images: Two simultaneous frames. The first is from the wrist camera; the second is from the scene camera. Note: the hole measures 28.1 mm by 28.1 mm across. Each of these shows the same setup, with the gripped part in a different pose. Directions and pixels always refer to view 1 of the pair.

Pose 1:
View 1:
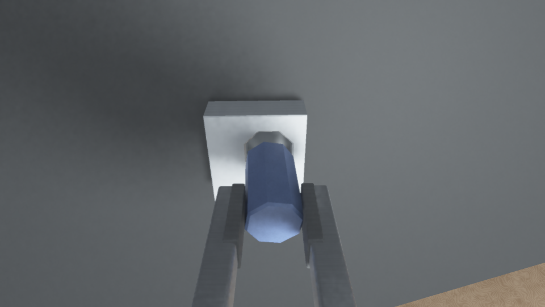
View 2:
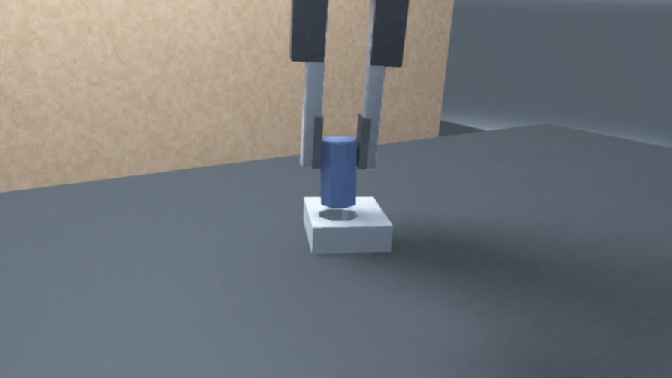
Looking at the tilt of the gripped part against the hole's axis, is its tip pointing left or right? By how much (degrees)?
2.3° left
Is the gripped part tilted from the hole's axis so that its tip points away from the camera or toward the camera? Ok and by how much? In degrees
3.5° toward
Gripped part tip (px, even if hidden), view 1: [269, 160]
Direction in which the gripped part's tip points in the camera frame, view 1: [-0.06, -0.59, 0.80]
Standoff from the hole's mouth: 8.3 mm

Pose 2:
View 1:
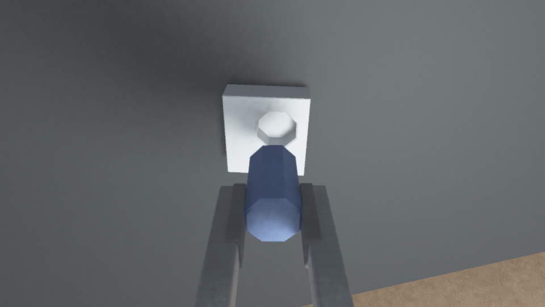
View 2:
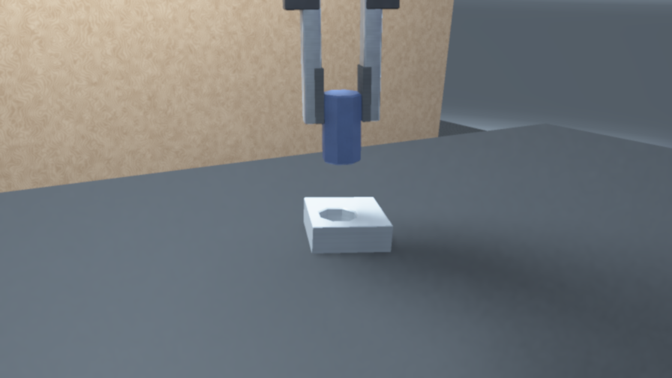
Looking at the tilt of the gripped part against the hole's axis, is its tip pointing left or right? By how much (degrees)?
3.4° left
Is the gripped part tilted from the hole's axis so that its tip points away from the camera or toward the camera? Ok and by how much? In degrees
2.1° away
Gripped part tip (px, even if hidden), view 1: [272, 163]
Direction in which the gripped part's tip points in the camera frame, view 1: [0.00, -0.52, 0.85]
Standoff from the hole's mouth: 43.3 mm
